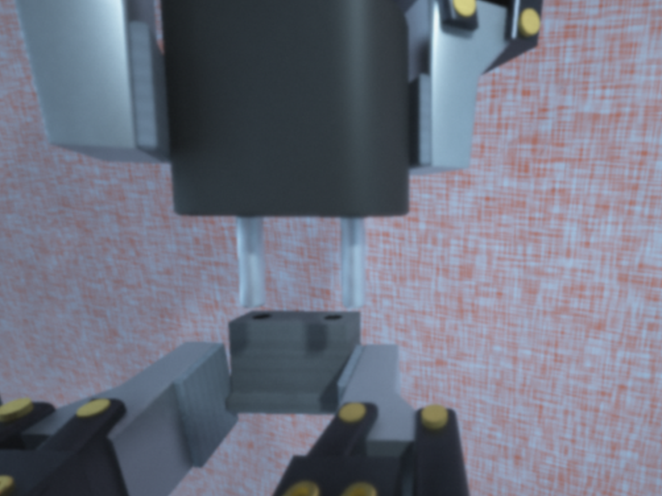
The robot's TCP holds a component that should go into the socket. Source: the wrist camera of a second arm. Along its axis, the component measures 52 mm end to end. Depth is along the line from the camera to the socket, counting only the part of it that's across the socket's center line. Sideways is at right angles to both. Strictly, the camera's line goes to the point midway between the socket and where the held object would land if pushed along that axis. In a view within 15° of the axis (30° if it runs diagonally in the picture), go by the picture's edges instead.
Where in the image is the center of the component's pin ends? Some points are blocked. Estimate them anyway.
(304, 306)

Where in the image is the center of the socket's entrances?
(297, 317)

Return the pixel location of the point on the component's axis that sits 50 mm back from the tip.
(295, 27)

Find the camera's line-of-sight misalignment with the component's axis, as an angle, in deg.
76°

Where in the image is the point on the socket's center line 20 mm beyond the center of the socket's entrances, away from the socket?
(294, 242)

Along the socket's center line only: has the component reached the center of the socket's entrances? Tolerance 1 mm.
no

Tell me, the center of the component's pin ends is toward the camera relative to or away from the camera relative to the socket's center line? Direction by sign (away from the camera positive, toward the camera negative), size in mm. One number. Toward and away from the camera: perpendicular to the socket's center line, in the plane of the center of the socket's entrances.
-32.3

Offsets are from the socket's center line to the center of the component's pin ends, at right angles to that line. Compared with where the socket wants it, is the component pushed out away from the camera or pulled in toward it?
Pulled in

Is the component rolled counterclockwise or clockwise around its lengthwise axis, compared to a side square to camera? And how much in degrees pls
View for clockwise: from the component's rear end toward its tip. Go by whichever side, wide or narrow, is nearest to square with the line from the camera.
clockwise, 22°

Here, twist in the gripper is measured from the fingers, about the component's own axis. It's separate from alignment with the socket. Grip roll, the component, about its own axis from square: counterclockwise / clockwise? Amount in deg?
clockwise, 29°

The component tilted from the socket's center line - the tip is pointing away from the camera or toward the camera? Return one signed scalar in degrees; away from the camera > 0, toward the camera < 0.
0

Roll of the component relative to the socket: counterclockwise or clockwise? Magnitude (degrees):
counterclockwise, 1°
